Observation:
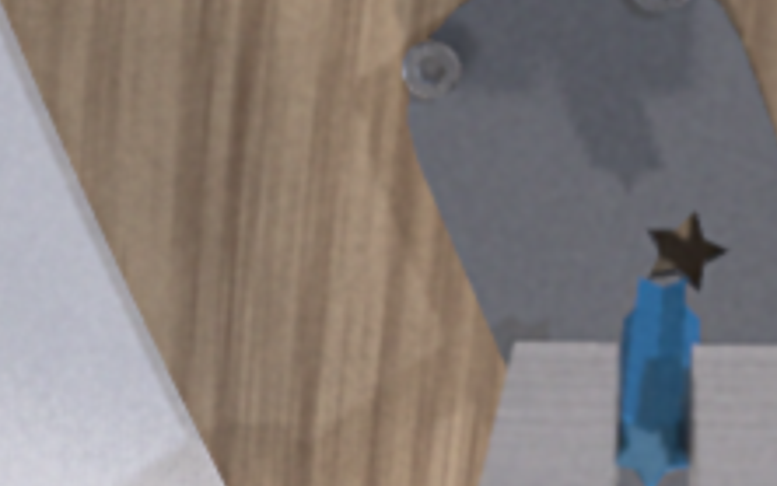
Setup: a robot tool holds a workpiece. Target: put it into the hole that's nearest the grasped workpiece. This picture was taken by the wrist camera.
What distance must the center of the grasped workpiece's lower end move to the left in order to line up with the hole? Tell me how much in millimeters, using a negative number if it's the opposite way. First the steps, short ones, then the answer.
Tip at (662, 305), hole at (683, 252)
Gap along the axis ≈ 16.8 mm
Pushed straight in, it lands at (664, 252)
Its miss has a component of 19.9 px to the left
Scale that way ≈ 9.36 px/mm
Offset = 19.9 / 9.36 = 2.1 mm
Answer: -2.1
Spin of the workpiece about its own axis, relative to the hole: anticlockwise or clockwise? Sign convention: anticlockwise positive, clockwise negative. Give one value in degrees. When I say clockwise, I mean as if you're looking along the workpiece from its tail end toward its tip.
-22
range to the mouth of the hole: 17.3 cm
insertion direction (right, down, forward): [0.00, -0.27, 0.96]
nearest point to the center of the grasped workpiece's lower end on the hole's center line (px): (684, 306)
